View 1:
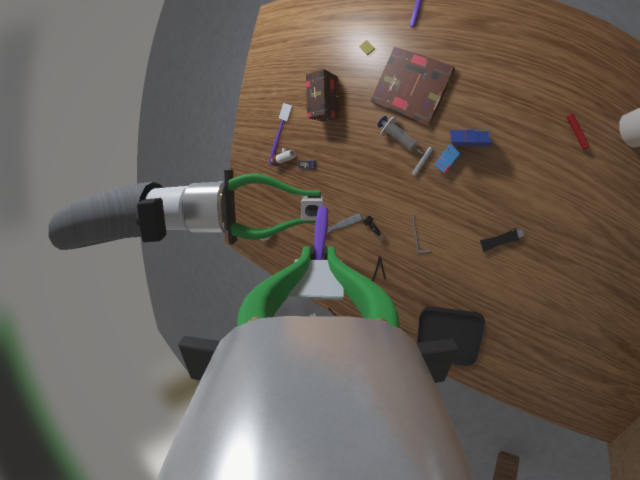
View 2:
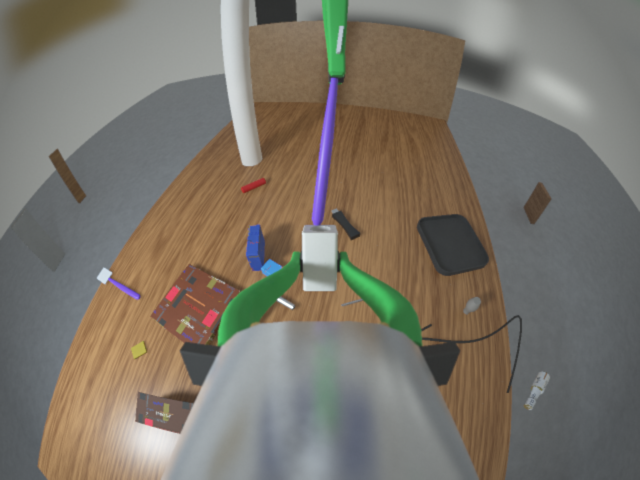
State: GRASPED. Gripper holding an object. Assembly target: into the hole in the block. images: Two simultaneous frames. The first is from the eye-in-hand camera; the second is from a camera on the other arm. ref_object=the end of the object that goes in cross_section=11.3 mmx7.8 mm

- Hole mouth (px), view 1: [312, 210]
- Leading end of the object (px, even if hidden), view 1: [323, 208]
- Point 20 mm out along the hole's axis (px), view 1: [311, 214]
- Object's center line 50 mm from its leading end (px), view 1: [321, 225]
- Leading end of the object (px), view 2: [317, 224]
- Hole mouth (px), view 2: [320, 228]
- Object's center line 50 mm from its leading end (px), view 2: [325, 152]
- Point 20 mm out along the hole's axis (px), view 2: [320, 197]
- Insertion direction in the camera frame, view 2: [0.00, 0.97, 0.26]
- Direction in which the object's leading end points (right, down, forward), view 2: [-0.12, 0.95, 0.29]
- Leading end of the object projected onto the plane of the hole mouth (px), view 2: [317, 224]
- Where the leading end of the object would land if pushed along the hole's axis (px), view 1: [323, 208]
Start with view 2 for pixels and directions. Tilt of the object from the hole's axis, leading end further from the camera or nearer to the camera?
Further
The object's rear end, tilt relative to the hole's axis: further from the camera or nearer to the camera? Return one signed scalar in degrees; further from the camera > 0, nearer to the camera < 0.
-2
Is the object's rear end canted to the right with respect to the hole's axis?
Yes
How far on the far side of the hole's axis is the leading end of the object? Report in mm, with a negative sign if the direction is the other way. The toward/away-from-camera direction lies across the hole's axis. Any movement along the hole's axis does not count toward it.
11.7
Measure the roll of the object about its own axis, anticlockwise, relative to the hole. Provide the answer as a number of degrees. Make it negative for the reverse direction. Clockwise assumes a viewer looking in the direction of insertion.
0
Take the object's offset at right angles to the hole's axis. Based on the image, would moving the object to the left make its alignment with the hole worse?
Yes
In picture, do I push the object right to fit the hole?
Yes
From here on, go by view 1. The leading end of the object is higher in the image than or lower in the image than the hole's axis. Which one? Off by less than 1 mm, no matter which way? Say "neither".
Higher
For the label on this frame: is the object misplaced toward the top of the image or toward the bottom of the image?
Top
